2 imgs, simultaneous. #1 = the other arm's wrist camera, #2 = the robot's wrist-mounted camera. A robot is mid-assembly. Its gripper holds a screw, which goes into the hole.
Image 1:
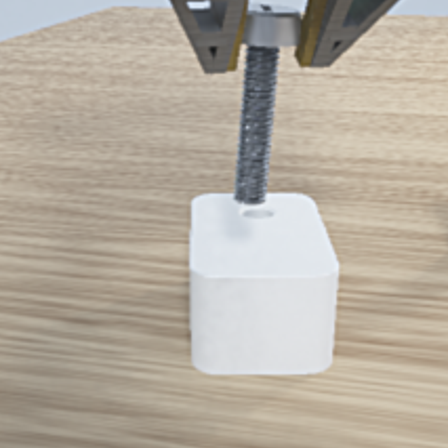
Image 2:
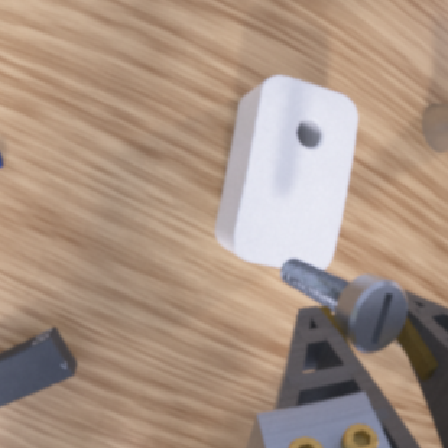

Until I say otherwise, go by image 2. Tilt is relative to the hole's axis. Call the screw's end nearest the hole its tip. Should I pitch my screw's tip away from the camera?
Yes.
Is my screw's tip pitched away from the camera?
No.
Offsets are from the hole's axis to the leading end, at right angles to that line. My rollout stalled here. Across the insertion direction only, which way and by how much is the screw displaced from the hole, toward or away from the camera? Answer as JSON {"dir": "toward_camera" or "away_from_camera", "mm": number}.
{"dir": "toward_camera", "mm": 12}
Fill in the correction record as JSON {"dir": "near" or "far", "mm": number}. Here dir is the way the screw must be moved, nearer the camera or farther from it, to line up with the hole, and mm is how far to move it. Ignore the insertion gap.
{"dir": "far", "mm": 12}
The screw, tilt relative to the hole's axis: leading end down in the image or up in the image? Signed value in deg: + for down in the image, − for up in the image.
-2
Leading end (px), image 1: [249, 200]
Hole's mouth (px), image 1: [257, 211]
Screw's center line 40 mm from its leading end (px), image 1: [265, 20]
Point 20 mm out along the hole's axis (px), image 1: [259, 144]
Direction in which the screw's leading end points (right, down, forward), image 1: [-0.07, 0.90, 0.44]
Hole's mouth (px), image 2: [310, 133]
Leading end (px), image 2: [292, 271]
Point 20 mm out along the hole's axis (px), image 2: [339, 126]
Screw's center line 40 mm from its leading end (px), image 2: [374, 315]
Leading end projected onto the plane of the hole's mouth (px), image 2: [270, 259]
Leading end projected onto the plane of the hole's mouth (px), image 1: [248, 273]
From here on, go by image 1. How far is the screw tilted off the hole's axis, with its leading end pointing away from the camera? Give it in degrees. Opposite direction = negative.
1
